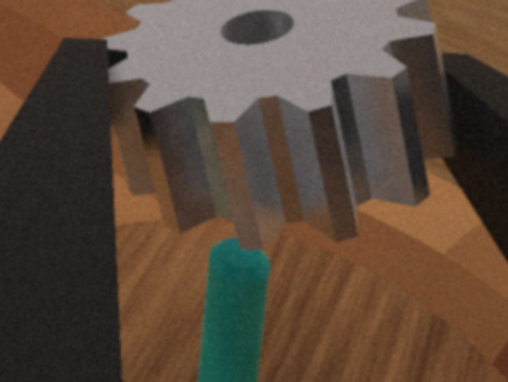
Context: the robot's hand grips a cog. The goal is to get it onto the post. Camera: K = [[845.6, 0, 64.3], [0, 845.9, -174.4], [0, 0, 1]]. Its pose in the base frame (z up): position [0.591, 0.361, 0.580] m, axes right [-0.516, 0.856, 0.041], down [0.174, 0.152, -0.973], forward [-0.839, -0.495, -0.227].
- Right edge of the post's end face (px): (261,257)
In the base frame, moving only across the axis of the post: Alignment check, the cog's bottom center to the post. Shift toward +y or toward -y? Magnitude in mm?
-y, 3.9 mm
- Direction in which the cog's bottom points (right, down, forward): [0.24, 0.95, 0.18]
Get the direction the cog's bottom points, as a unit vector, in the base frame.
[-0.11, 0.26, -0.96]
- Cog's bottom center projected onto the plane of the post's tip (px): (267,255)
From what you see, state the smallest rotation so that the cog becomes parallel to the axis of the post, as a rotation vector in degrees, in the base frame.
[-15, -6, 0]
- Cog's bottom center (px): (280,135)
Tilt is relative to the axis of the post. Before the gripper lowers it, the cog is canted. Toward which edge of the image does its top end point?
Left
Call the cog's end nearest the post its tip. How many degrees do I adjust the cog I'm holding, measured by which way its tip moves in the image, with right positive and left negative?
-16.4°
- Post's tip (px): (240,252)
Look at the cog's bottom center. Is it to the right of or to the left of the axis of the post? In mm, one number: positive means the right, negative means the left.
4.2
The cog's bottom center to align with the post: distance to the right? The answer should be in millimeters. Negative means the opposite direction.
-4.2
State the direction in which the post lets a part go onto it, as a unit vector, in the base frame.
[0.00, 0.00, -1.00]
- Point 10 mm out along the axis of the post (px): (245,197)
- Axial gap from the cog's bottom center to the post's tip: 21.4 mm
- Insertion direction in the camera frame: [-0.04, 0.97, 0.23]
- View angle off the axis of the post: 51.5°
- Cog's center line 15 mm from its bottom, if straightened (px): (290,45)
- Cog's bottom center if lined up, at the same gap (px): (252,132)
